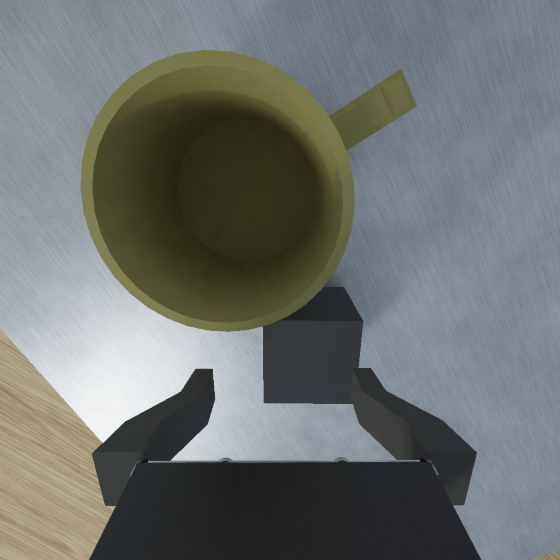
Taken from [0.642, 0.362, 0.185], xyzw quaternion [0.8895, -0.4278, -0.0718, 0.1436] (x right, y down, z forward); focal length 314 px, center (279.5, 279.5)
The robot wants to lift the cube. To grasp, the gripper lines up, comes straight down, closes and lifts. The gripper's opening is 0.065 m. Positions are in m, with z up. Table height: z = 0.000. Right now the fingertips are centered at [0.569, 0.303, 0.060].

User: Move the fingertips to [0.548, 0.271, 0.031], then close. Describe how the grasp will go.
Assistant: The fingers miss it, and close on air.
